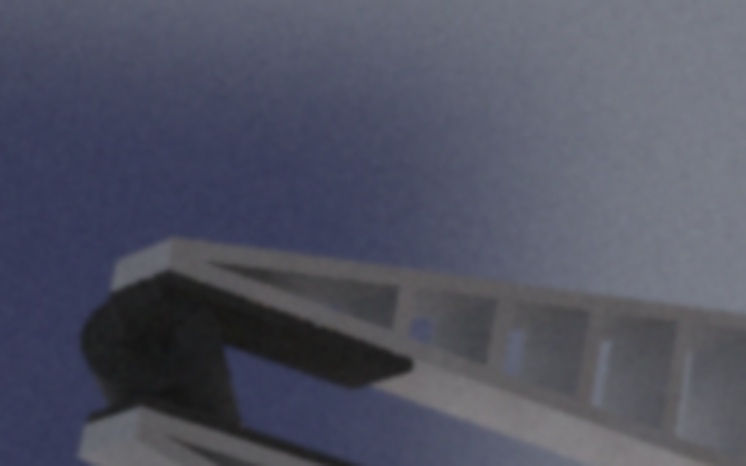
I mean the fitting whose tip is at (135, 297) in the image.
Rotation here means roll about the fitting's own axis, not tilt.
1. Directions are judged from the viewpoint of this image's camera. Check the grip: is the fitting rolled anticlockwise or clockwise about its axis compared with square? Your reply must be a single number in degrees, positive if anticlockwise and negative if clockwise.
16.4
